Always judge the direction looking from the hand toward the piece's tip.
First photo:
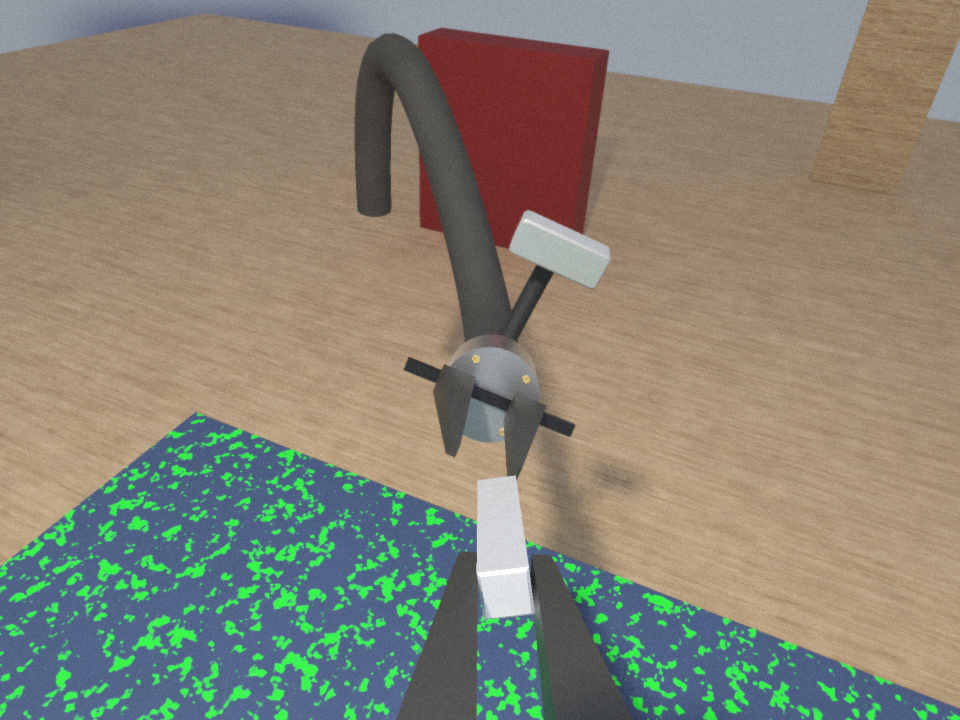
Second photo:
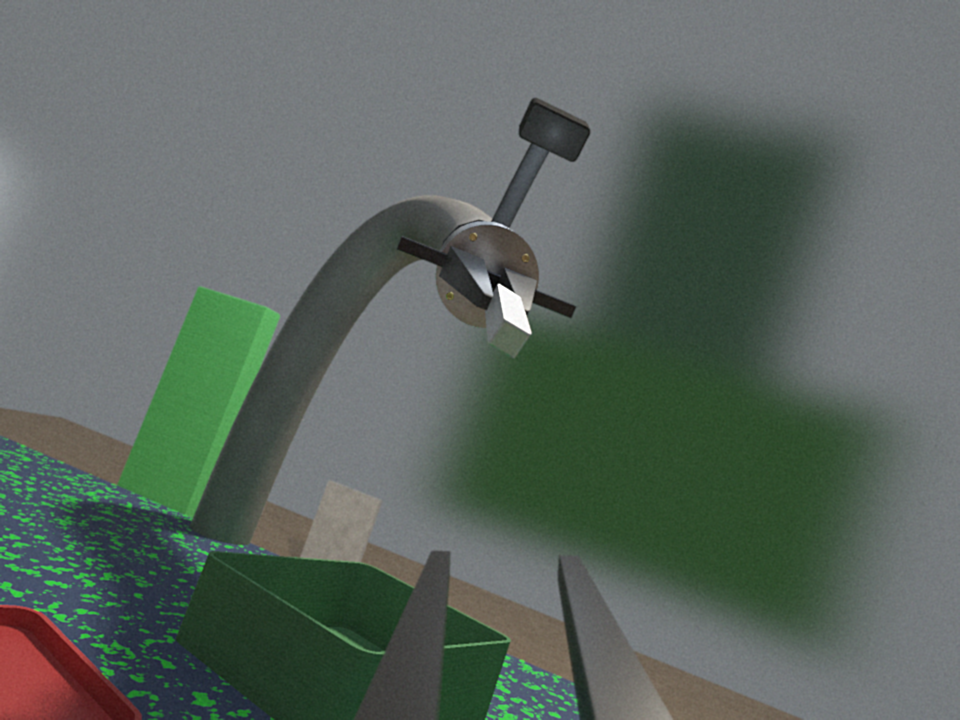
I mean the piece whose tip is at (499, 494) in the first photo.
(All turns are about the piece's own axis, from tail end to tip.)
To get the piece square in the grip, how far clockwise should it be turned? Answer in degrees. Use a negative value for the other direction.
10

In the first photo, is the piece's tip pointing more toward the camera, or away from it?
Away
